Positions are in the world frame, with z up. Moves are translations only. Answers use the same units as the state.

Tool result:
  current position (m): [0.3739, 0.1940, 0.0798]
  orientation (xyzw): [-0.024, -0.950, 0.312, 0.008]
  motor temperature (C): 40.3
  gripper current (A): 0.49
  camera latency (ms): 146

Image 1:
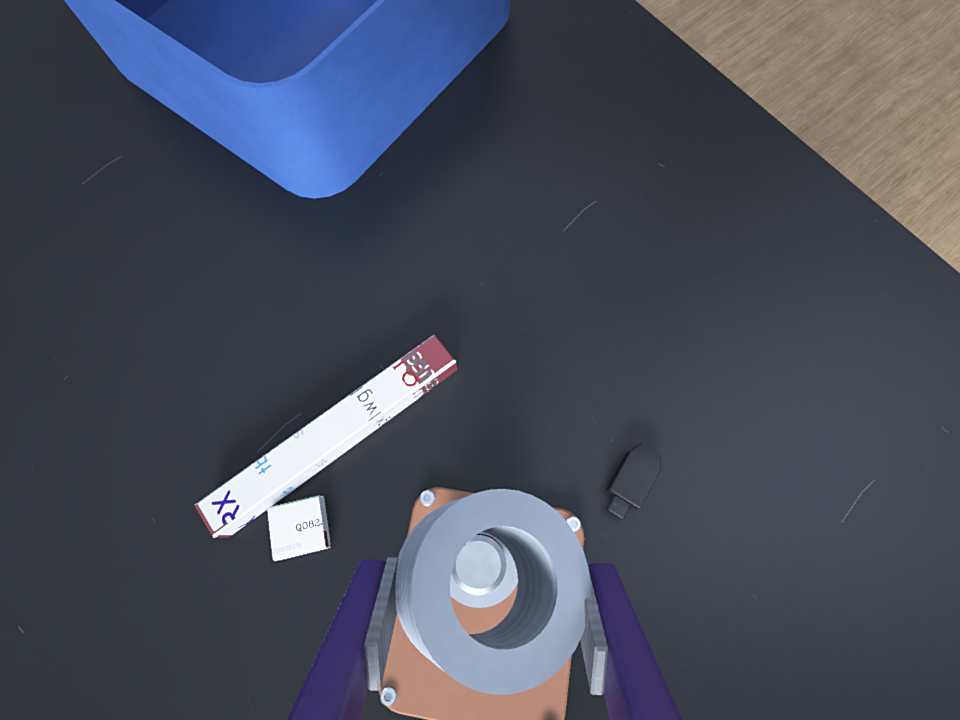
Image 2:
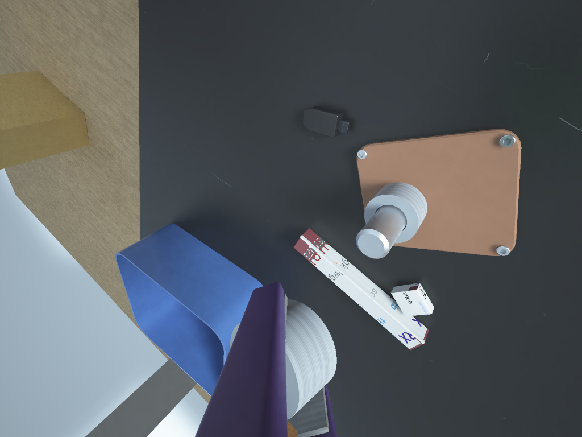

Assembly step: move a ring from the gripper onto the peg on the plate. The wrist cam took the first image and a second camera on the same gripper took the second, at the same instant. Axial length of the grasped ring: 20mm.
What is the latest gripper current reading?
0.49 A

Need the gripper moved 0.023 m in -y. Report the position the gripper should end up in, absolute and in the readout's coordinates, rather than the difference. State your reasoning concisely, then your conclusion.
Now at [0.3739, 0.1940, 0.0798]
Move by [0.0000, -0.0230, 0.0000]
x: 0.3739 + 0.0000 = 0.3739
y: 0.1940 - 0.0230 = 0.1710
z: 0.0798 + 0.0000 = 0.0798
Answer: [0.3739, 0.1710, 0.0798]
